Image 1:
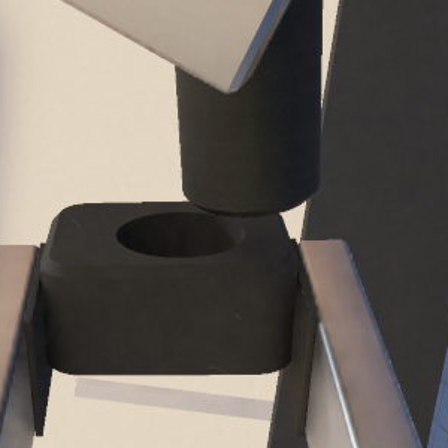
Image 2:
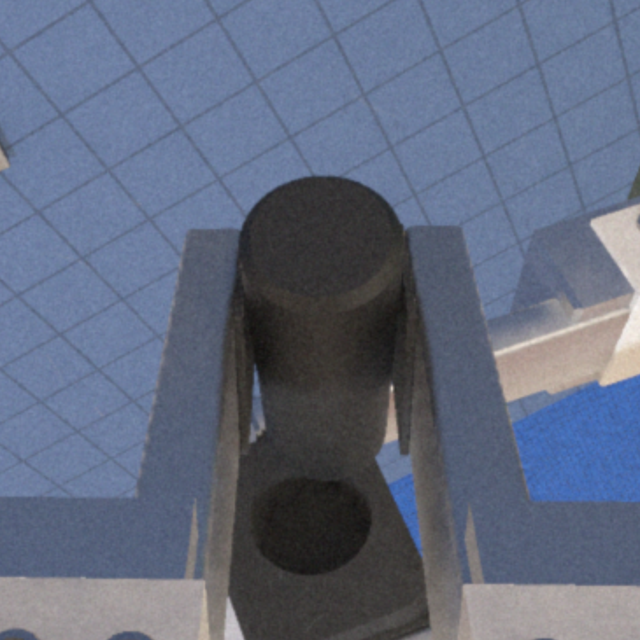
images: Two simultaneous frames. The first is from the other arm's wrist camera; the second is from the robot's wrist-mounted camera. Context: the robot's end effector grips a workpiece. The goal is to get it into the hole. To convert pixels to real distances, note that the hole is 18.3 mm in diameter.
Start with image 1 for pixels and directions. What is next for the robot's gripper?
Tilt the workpiece's tail end 3.7 degrees to the right and 3.1 degrees further from the camera, pivoting on its tip. Move the workpiece 9.4 mm to the left and 6.2 mm further from the camera. Then push it straight in.
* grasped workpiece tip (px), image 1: (250, 195)
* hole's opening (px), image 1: (180, 233)
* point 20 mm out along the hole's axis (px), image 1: (181, 91)
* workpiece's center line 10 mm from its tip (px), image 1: (248, 120)
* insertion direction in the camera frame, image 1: [0.04, 0.88, 0.47]
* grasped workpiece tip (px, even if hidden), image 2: (325, 427)
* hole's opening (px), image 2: (309, 516)
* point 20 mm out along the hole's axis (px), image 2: (295, 461)
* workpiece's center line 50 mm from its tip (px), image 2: (320, 242)
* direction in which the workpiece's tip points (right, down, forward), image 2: [0.10, 0.44, 0.89]
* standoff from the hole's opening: 7.8 mm
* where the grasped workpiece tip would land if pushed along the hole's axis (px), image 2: (330, 449)
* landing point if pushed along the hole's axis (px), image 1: (248, 250)
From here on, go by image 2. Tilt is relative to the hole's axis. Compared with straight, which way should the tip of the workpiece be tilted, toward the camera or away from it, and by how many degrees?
Toward the camera, 3.3°
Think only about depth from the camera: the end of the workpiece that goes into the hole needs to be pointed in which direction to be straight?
Toward the camera
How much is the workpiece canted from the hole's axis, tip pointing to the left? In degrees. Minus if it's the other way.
3.4
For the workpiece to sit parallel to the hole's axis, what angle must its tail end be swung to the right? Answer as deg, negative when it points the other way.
-3.4
